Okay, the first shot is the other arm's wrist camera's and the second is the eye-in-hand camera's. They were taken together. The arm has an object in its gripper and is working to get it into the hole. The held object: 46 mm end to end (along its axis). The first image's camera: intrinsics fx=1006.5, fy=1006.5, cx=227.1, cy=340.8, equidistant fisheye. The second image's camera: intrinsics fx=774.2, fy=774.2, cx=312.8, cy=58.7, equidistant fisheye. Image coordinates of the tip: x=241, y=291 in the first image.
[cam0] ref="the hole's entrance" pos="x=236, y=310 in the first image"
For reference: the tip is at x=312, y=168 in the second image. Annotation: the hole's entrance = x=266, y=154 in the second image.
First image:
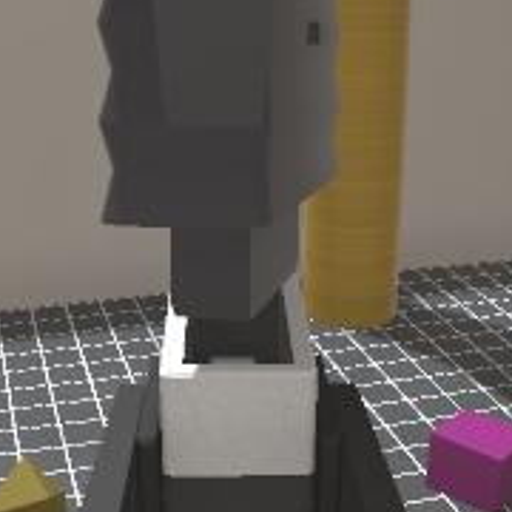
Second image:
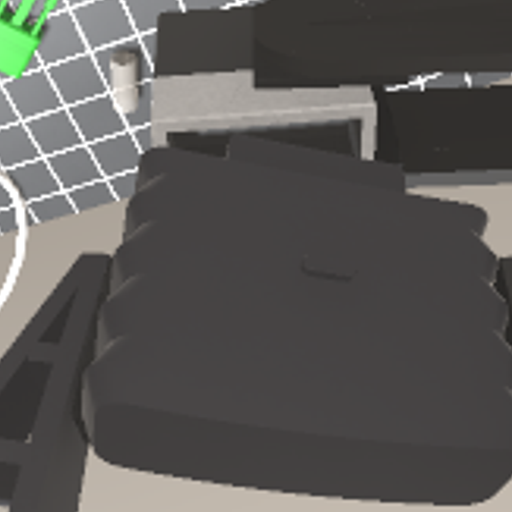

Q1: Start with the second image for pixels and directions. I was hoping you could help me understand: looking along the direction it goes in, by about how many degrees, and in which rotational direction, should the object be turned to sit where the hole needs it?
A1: 14.1° counterclockwise
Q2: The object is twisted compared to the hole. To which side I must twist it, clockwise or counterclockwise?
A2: Counterclockwise
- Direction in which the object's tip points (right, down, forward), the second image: [0.00, -0.53, 0.85]
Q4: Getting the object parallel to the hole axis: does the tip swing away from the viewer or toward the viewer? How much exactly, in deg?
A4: Toward, 1.0 degrees
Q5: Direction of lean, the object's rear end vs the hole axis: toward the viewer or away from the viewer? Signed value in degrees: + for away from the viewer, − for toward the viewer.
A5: -1.0
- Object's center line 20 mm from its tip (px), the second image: x=311, y=276
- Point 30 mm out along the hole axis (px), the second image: x=290, y=319
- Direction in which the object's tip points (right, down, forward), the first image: [0.00, 0.96, 0.27]
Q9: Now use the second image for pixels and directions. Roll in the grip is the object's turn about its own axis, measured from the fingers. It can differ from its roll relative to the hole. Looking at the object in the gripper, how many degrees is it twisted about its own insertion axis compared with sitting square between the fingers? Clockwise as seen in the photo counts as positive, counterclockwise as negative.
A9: 14.1°
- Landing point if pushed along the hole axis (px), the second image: x=307, y=149
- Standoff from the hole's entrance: 4.3 mm
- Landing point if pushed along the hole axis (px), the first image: x=241, y=332
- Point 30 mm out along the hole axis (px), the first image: x=235, y=25
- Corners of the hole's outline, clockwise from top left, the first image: x=190, y=268, x=279, y=268, x=294, y=363, x=182, y=364
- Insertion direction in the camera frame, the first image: [0.00, 0.92, 0.39]
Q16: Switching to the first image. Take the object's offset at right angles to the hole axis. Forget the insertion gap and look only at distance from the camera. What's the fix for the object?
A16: Move it away from the camera.
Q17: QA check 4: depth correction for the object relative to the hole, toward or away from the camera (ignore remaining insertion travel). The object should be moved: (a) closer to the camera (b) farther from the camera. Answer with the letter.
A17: b
